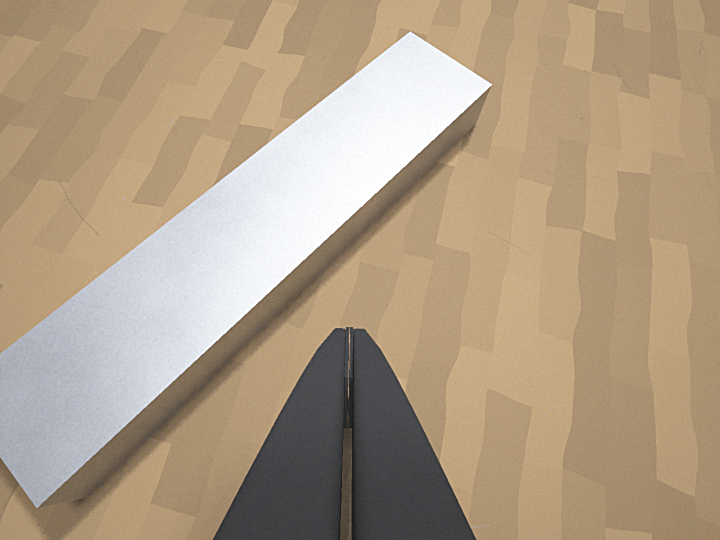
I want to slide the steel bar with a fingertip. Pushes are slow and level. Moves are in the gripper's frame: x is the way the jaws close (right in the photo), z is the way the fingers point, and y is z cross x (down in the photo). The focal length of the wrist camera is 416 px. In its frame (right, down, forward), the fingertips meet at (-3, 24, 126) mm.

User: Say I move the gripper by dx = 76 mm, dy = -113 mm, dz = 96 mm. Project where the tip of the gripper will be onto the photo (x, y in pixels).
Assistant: (527, 19)

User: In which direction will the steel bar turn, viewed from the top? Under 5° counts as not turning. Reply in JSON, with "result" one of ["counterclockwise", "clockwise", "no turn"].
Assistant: {"result": "no turn"}

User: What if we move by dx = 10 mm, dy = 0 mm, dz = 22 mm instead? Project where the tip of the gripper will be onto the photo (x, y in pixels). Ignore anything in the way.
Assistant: (379, 319)

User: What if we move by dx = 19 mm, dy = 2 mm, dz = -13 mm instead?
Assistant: (417, 378)

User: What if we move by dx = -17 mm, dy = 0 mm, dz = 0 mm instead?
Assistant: (291, 348)

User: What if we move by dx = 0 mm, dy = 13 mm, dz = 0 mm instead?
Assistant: (348, 385)

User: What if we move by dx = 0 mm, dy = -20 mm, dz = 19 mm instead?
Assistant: (350, 267)
